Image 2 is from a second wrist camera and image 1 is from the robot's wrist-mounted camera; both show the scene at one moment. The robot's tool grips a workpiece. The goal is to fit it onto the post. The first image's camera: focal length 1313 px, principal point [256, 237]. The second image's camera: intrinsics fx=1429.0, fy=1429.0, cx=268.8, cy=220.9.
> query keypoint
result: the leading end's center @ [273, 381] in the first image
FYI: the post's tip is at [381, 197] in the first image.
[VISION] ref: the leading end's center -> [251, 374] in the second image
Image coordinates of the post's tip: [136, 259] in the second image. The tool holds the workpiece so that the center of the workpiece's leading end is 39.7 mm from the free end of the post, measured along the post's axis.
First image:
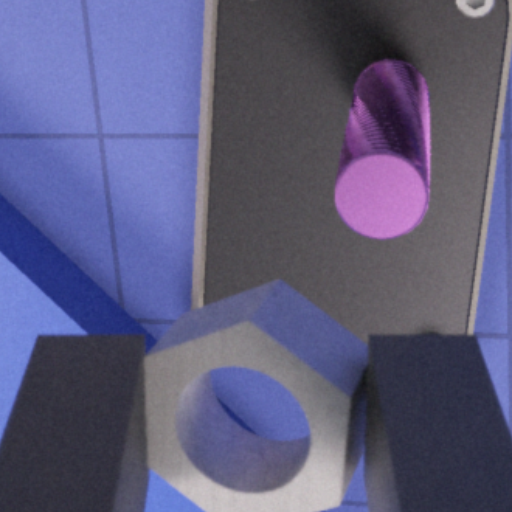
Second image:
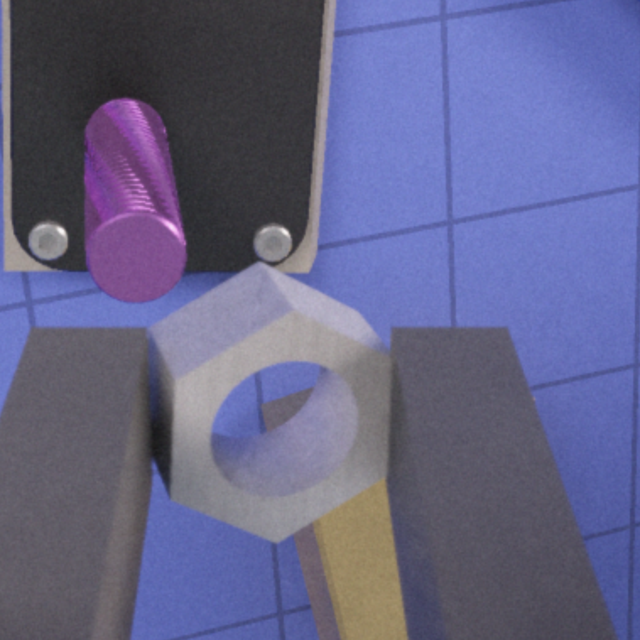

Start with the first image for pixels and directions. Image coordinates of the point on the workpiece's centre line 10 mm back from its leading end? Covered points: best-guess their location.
[242, 430]

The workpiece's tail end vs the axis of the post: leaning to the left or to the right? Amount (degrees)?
Left, 10°

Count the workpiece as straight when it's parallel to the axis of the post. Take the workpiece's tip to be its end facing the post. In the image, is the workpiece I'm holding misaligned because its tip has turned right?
Yes

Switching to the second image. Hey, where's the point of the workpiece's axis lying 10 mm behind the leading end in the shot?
[284, 429]

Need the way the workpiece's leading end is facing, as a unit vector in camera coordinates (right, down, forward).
[-0.29, -0.37, 0.88]

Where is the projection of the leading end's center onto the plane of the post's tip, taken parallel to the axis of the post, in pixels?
[213, 214]

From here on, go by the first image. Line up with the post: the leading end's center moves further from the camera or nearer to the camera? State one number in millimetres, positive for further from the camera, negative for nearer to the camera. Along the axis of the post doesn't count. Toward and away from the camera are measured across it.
-6.2

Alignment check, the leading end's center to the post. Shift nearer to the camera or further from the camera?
Nearer

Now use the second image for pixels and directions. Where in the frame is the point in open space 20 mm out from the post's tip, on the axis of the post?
[143, 334]

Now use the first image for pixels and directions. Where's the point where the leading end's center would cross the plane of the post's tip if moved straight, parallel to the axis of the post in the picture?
[308, 232]

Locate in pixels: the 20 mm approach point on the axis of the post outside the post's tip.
[374, 259]
